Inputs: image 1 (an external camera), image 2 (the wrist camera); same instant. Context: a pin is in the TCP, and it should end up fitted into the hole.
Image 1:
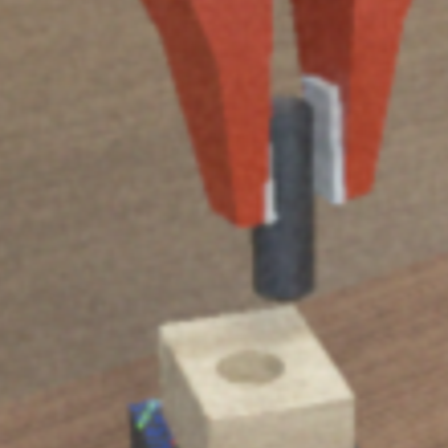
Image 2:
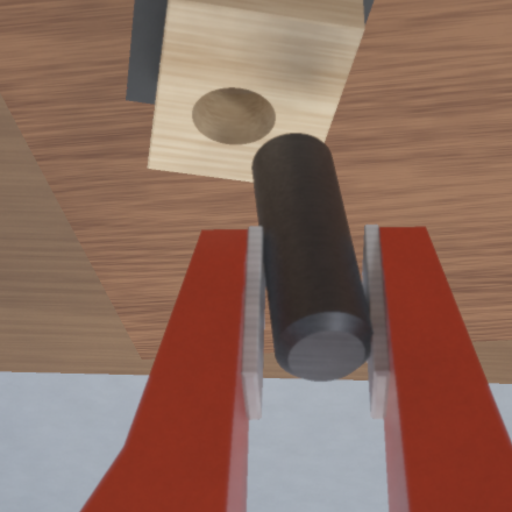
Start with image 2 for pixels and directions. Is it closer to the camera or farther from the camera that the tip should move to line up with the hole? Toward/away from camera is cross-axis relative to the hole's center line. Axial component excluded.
farther

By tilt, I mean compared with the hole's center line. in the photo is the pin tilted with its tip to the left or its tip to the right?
left

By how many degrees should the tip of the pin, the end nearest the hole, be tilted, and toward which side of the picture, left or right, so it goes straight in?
6° to the right

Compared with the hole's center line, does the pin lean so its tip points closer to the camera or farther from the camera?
farther

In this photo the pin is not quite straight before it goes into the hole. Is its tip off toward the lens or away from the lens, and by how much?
Away from the lens, 13°

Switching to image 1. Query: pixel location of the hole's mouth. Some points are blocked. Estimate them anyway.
(250, 368)

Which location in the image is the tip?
(283, 296)

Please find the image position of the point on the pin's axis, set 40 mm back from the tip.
(281, 113)

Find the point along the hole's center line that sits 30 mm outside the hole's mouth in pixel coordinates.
(248, 243)

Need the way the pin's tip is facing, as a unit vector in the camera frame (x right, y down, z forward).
[0.02, 0.97, 0.25]

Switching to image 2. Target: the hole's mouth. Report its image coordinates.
(233, 117)

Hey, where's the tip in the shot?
(291, 159)

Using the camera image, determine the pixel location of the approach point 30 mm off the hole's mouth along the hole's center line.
(226, 256)

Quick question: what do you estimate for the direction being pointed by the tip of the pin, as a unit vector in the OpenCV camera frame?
[-0.10, -0.66, 0.75]

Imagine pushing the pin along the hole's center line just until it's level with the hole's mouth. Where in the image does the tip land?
(291, 102)

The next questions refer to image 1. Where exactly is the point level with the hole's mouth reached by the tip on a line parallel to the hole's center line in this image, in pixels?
(284, 349)
